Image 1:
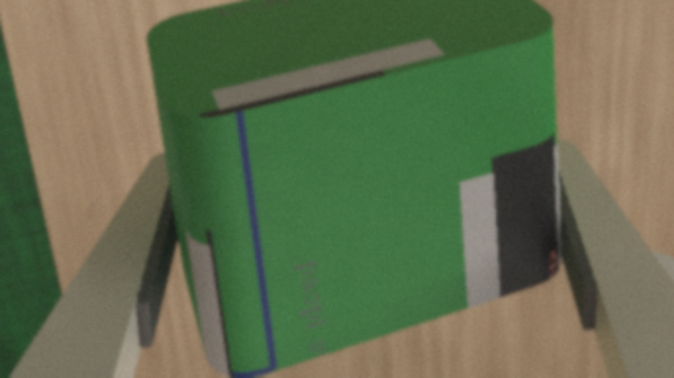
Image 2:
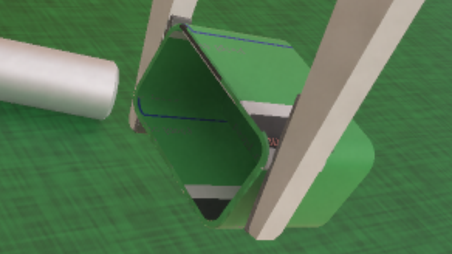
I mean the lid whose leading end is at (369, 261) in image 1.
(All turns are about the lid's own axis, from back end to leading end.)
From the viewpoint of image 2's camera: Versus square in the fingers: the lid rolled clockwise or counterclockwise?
clockwise

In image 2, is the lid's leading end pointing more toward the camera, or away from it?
toward

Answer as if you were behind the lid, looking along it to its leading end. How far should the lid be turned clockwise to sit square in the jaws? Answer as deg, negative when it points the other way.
18
